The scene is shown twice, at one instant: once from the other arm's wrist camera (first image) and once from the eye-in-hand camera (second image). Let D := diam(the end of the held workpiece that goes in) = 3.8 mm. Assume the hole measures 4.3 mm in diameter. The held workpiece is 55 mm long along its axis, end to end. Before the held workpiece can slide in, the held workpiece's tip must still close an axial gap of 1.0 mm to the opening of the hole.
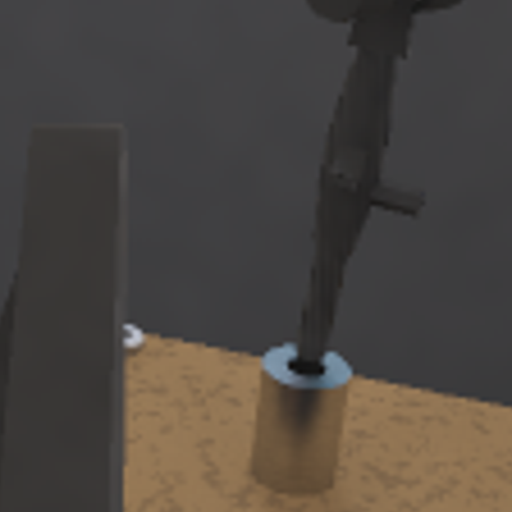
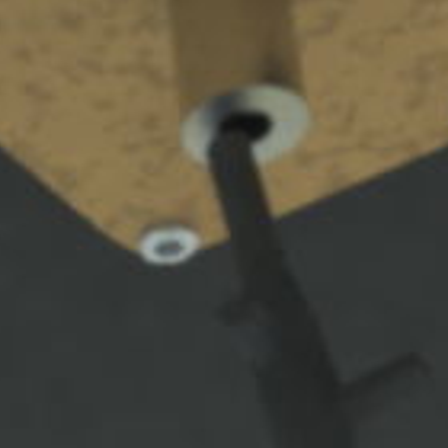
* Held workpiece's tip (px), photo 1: (310, 352)
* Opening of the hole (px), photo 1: (306, 366)
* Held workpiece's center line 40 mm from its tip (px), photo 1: (377, 51)
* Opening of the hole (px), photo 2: (245, 128)
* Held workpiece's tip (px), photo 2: (227, 147)
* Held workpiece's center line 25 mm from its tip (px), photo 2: (295, 382)
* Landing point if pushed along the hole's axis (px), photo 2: (226, 137)
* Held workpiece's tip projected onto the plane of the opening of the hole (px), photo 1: (308, 359)

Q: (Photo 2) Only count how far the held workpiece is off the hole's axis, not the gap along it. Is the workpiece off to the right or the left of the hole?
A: It's off to the left.

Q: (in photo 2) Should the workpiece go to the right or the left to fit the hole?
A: It should go to the right.

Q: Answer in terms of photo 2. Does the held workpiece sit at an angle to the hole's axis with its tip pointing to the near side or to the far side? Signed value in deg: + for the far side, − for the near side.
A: 7.9

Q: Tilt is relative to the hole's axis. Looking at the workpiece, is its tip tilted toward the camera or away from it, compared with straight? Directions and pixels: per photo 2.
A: away

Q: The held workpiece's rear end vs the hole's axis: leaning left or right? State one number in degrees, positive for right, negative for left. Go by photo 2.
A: 6.2

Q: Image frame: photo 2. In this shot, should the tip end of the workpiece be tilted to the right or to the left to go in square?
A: It should be tilted to the right.
